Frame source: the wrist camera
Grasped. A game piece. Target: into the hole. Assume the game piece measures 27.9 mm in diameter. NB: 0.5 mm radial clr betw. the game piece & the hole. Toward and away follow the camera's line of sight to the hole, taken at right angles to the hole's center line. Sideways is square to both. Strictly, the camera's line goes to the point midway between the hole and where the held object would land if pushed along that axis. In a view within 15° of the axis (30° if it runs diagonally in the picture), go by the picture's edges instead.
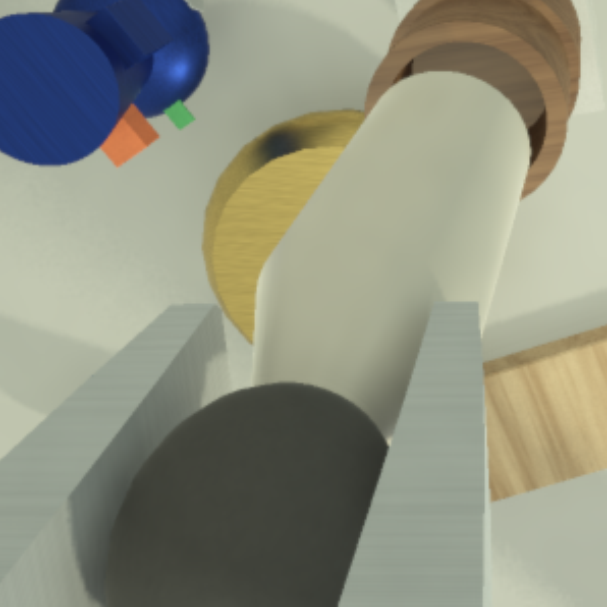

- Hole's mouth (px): (465, 120)
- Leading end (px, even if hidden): (448, 145)
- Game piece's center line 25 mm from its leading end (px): (408, 231)
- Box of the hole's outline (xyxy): [385, 41, 547, 195]
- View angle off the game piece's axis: 31°
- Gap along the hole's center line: 8.3 mm
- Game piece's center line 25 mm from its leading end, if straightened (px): (420, 214)
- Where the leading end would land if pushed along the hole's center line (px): (455, 128)
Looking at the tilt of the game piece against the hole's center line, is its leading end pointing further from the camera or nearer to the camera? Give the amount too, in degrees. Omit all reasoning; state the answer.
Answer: 7° nearer
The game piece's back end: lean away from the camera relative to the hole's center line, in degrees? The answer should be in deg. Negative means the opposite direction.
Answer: 7
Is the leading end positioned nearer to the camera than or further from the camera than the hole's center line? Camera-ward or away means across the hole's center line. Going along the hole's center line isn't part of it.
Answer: Further
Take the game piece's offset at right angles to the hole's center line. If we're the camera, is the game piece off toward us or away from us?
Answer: away from us
